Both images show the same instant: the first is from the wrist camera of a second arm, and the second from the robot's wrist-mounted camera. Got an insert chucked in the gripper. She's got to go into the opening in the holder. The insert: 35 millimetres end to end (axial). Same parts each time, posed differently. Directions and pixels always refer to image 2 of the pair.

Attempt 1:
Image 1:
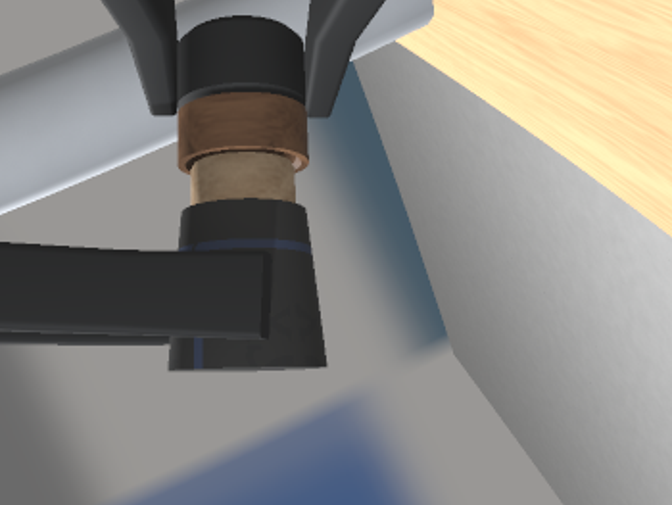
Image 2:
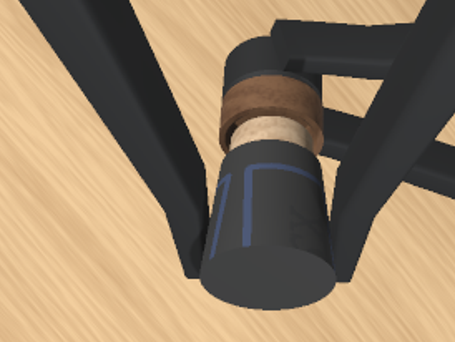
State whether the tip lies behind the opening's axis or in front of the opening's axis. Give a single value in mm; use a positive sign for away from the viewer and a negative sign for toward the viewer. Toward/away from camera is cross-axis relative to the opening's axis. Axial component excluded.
-0.1
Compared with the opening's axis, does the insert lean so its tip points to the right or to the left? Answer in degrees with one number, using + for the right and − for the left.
0
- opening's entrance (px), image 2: [271, 140]

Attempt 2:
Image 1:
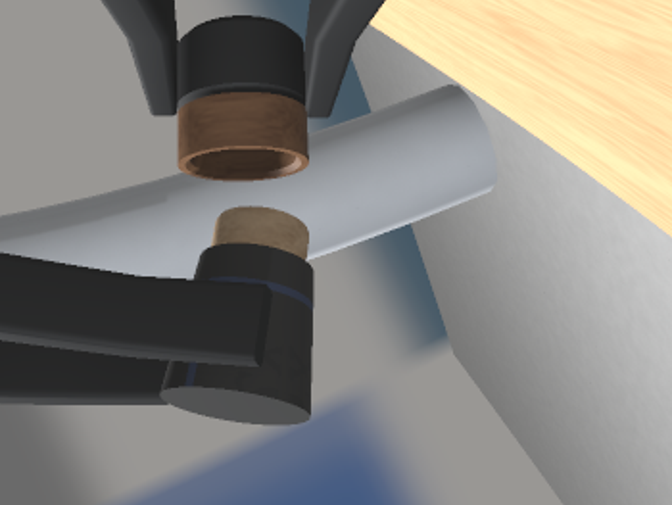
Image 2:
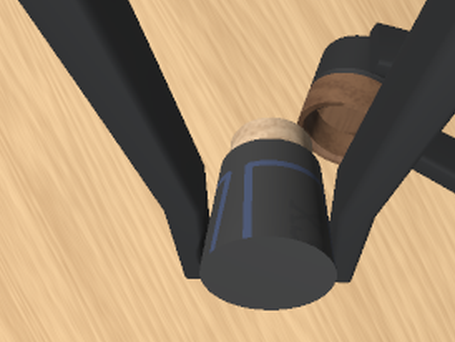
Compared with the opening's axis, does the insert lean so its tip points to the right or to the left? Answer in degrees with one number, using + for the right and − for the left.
-14
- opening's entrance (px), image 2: [346, 136]

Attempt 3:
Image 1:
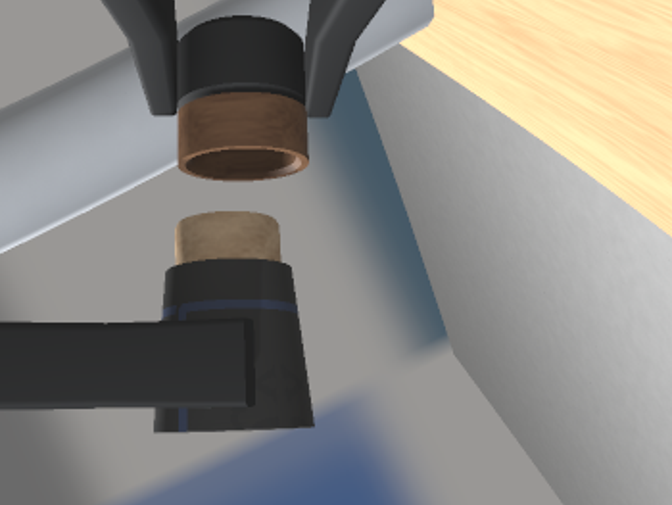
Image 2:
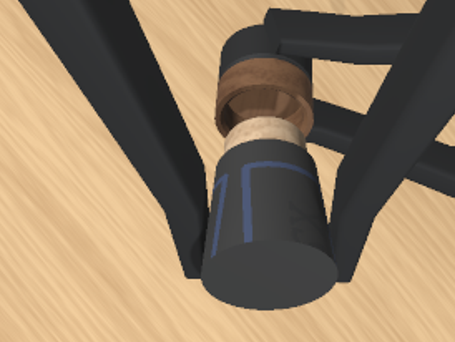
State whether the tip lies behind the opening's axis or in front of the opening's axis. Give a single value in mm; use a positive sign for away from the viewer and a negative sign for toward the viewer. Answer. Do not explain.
-3.0
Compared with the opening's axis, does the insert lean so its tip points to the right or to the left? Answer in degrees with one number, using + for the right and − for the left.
-3
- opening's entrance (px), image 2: [263, 119]

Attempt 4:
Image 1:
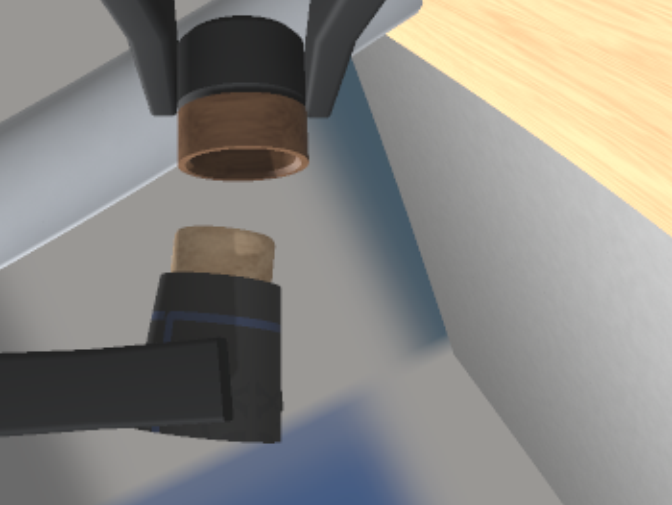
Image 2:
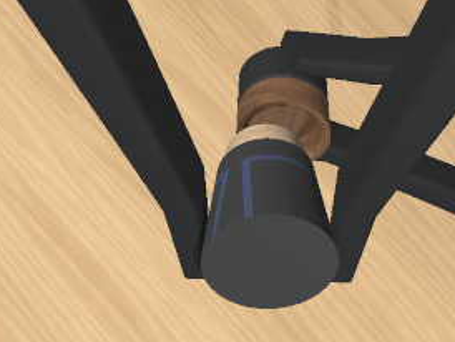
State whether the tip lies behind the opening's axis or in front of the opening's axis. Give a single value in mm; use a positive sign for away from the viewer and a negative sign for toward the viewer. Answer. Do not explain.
-5.1
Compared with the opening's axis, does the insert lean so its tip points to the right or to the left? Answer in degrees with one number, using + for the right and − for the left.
-2
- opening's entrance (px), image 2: [283, 136]

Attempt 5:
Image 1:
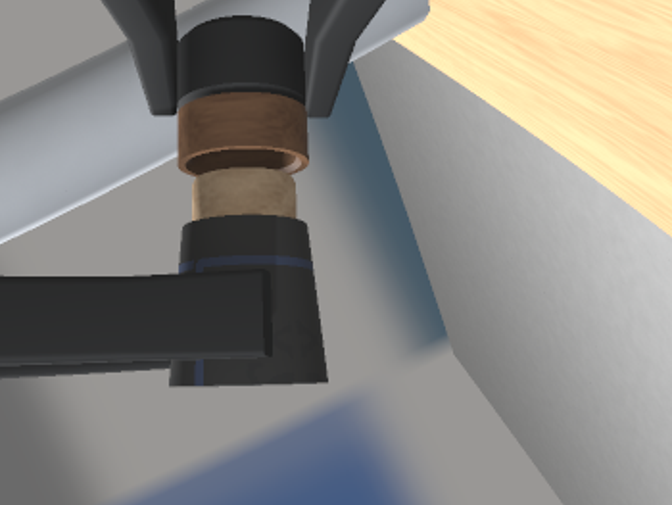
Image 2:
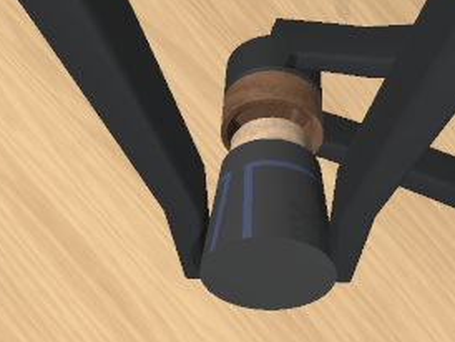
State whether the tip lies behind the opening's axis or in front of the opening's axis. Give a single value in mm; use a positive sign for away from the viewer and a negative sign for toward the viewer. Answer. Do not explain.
0.0
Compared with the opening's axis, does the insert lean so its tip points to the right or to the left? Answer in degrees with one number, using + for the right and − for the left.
0
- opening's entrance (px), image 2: [271, 135]
